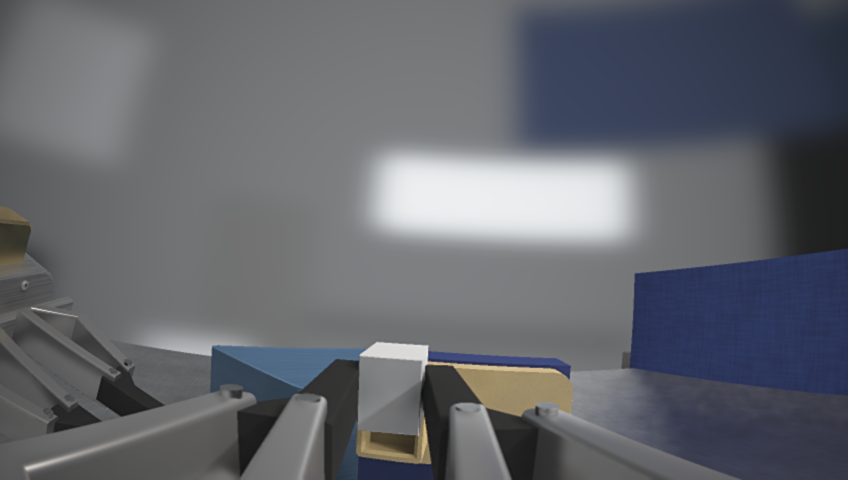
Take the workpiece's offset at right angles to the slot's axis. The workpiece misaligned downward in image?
No

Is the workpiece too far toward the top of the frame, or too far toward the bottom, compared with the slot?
Too far toward the top

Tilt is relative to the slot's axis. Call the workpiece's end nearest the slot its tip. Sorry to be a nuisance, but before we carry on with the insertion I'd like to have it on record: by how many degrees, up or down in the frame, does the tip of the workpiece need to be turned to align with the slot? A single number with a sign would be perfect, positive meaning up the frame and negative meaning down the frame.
-3°

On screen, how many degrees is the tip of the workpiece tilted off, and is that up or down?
3°, up

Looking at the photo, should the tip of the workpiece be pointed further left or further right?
It should be pointed further right.

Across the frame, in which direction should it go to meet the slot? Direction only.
left

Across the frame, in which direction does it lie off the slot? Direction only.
right

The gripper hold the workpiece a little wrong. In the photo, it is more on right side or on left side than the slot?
Right side
